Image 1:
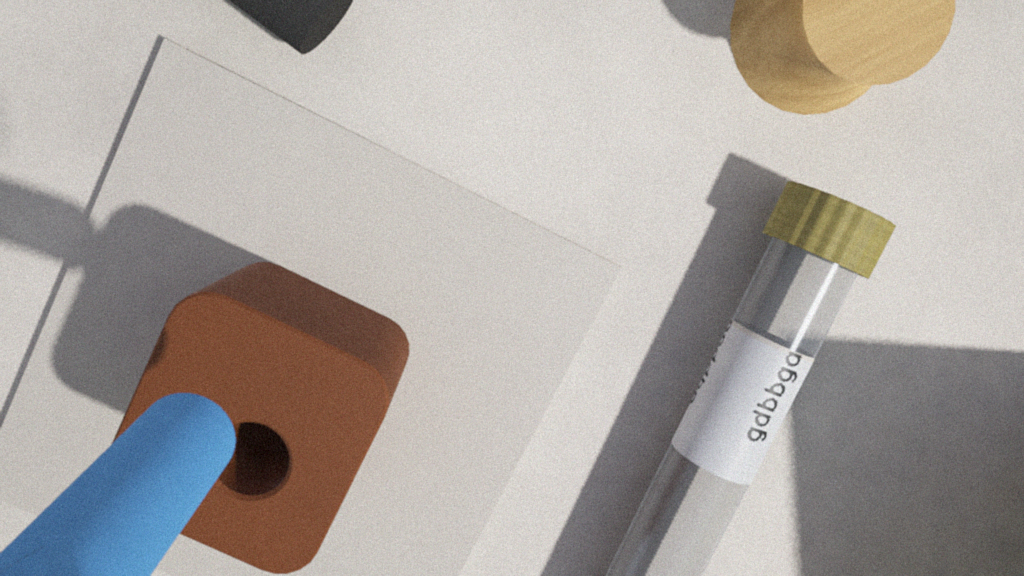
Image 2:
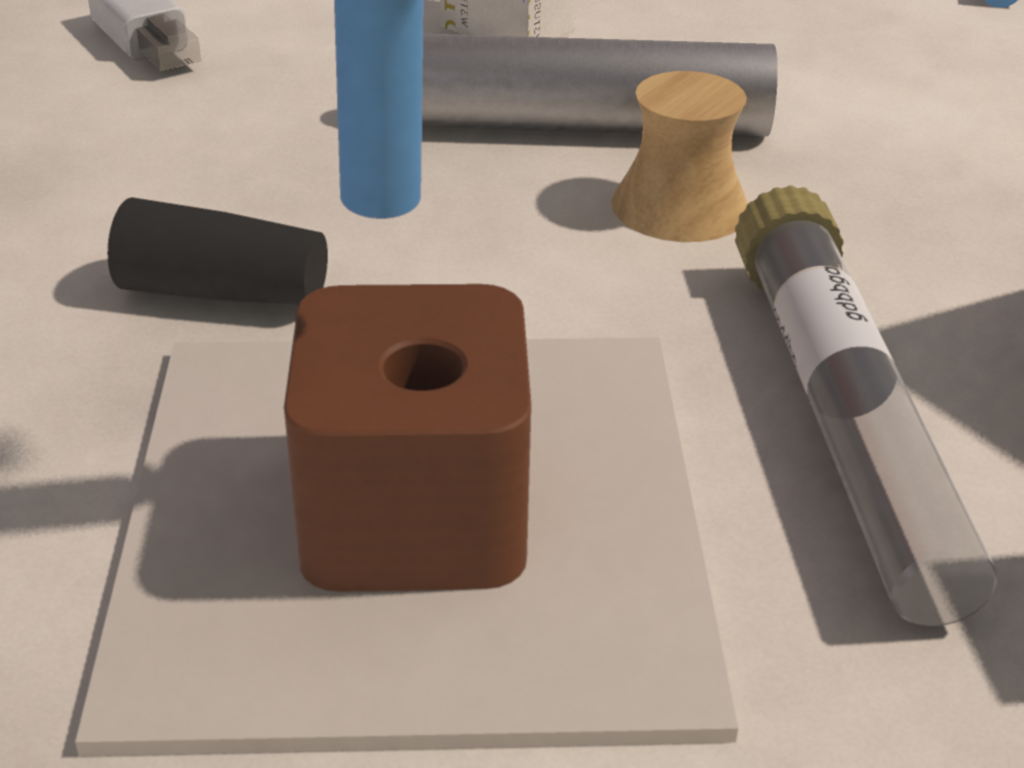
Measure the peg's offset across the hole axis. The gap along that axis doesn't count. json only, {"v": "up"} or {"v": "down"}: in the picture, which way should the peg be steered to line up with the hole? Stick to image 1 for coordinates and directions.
{"v": "down"}
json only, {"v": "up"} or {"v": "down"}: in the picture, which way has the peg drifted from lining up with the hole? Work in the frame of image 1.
{"v": "up"}
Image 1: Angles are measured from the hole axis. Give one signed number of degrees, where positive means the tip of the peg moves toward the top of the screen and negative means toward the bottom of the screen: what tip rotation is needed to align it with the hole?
-5
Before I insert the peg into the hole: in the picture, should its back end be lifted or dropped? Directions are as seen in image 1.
Lifted
